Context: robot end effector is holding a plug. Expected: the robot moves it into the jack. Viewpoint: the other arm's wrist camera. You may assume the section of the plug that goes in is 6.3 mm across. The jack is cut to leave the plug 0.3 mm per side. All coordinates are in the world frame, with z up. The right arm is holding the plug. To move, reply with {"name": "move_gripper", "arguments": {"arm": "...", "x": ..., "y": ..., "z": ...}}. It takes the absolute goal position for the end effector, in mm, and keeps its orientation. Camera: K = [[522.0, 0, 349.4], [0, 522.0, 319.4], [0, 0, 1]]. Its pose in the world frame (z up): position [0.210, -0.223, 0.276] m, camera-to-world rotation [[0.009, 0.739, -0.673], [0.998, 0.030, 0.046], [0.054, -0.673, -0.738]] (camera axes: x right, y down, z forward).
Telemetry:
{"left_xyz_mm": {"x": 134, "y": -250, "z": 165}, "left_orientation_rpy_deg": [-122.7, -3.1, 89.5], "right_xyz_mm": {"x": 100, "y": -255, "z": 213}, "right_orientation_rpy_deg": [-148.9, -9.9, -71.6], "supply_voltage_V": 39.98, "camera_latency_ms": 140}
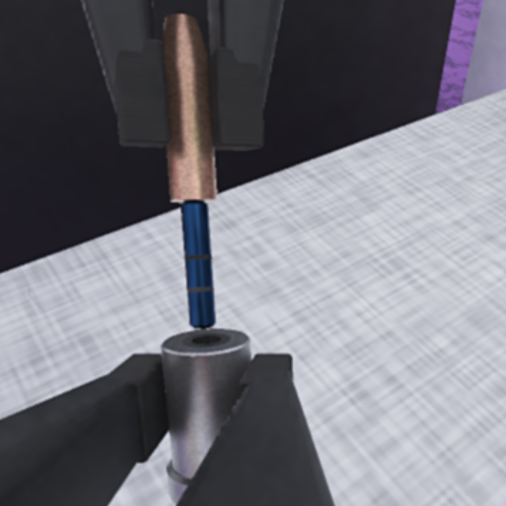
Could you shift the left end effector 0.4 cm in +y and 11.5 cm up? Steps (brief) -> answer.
Now at {"x": 134, "y": -250, "z": 165}
Move by {"x": 0, "y": 4, "z": 115}
x: 134 + 0 = 134
y: -250 + 4 = -246
z: 165 + 115 = 280
Answer: {"name": "move_gripper", "arguments": {"arm": "left", "x": 134, "y": -246, "z": 280}}
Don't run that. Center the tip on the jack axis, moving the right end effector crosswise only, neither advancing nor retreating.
{"name": "move_gripper", "arguments": {"arm": "right", "x": 102, "y": -254, "z": 215}}
